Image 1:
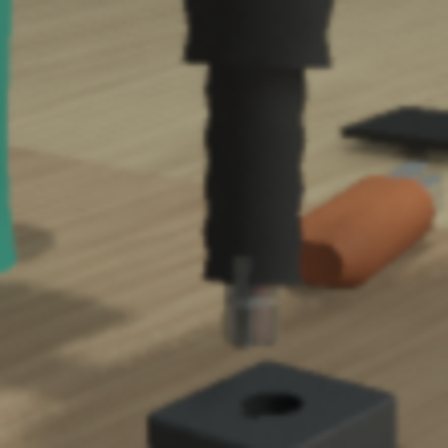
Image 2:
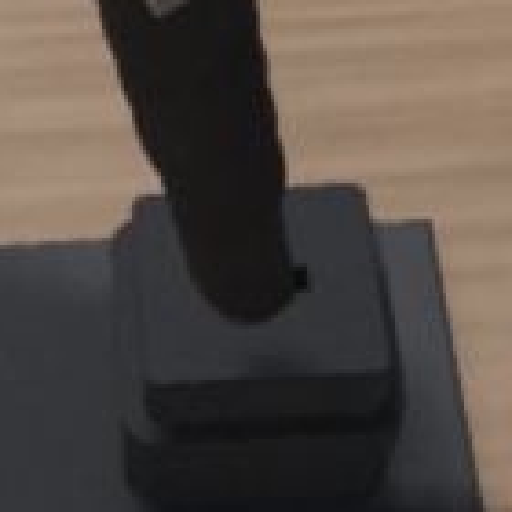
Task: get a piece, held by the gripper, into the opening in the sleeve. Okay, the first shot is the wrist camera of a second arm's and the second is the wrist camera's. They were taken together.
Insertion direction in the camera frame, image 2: [0.06, 0.53, 0.84]
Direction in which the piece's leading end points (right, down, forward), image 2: [0.21, 0.47, 0.86]
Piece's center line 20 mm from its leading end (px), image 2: (220, 190)
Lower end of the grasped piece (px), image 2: (247, 295)
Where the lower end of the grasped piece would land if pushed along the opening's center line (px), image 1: (251, 390)
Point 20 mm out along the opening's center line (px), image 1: (267, 223)
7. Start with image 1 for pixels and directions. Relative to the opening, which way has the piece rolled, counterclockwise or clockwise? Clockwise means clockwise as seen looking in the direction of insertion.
Counterclockwise
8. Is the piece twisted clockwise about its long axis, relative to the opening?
No
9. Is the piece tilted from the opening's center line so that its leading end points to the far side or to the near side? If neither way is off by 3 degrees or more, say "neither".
Near side
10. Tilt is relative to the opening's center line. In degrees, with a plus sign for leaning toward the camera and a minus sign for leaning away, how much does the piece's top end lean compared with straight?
-9°
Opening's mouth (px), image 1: (272, 404)
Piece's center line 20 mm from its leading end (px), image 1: (254, 153)
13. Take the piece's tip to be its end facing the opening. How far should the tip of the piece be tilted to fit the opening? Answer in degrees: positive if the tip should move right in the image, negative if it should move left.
+3°
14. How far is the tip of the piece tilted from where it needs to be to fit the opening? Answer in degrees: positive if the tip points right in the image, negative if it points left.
-3°
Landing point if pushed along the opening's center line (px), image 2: (244, 325)
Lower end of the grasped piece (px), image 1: (250, 341)
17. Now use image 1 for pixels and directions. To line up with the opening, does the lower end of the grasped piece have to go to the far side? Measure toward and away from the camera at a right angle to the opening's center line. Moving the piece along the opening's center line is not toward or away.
No
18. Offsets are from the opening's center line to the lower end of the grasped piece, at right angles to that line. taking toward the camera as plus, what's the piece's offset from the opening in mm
-4.1 mm
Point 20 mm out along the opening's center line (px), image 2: (271, 162)
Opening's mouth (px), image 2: (258, 280)
